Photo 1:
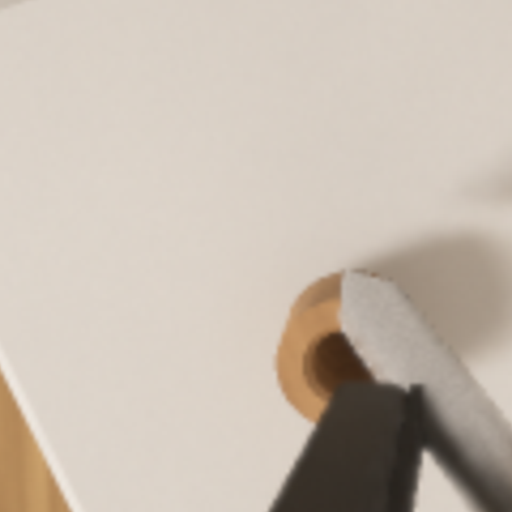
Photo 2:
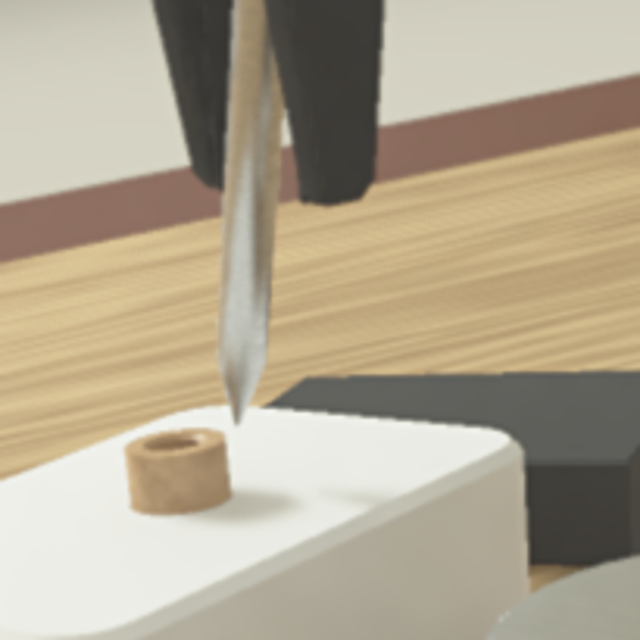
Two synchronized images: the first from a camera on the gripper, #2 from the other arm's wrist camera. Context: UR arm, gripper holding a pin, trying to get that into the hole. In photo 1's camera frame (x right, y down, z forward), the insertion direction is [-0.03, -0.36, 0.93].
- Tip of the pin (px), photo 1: [347, 276]
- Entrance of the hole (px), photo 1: [347, 367]
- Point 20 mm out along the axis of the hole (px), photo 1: [320, 471]
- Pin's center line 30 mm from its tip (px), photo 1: [461, 428]
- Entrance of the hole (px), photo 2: [174, 441]
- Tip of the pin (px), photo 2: [237, 424]
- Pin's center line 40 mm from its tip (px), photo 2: [258, 75]
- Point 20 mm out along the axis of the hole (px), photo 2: [153, 258]
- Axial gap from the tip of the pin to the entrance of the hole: 0.3 mm
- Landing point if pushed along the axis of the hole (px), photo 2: [237, 426]
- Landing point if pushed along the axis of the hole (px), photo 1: [348, 274]
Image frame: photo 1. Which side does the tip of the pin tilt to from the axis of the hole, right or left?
Left
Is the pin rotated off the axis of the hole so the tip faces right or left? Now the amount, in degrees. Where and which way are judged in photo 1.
Left, 20 deg
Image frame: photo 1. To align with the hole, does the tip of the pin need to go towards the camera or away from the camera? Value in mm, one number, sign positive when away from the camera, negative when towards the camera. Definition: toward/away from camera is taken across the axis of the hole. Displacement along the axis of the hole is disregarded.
7.6
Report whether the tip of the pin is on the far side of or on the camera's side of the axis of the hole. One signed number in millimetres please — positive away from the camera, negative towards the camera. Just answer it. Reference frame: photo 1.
-7.6
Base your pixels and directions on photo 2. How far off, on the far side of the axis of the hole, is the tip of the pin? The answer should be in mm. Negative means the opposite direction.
3.2
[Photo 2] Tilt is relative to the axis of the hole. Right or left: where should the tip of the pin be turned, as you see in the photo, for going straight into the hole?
right
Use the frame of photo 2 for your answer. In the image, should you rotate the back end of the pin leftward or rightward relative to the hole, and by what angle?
Leftward, 8°
